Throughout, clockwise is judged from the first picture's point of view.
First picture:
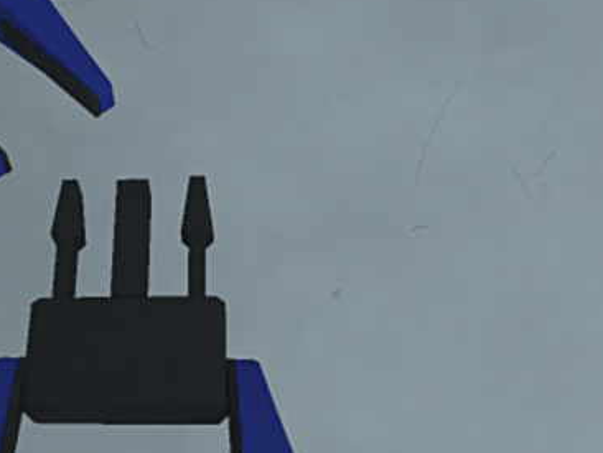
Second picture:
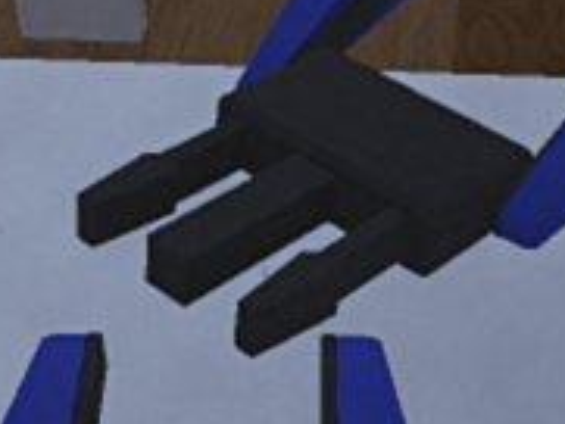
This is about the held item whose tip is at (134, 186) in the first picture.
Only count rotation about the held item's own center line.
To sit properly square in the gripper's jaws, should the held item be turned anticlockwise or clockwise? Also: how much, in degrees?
4 deg clockwise

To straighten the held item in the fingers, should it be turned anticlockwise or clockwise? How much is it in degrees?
4 deg clockwise
